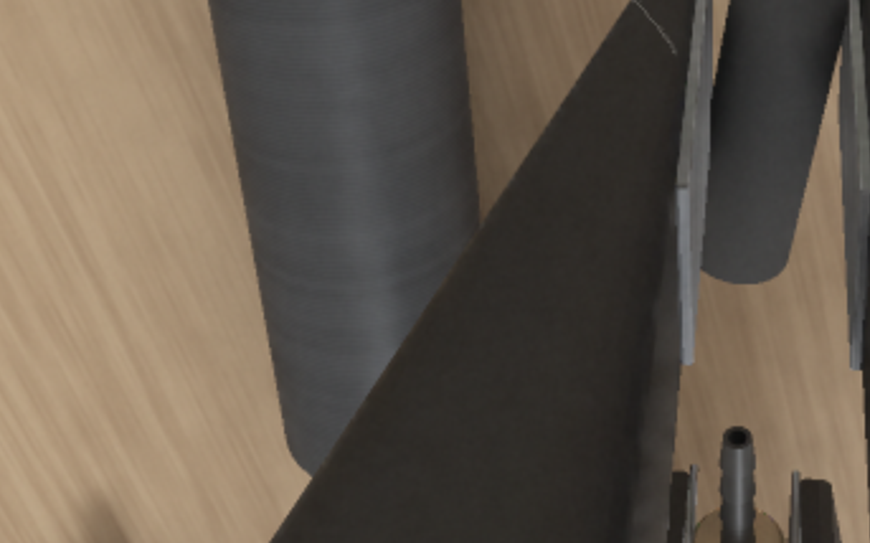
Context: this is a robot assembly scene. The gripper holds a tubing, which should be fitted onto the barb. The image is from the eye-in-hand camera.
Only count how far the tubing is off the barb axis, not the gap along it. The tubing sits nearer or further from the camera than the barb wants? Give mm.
Nearer, 4.0 mm.
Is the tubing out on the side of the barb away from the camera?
No
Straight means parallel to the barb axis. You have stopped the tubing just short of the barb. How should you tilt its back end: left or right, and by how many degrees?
Left, 9.2°
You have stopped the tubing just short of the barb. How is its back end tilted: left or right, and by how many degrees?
Right, 9.2°
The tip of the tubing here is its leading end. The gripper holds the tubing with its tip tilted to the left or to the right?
The tip is tilted to the left.
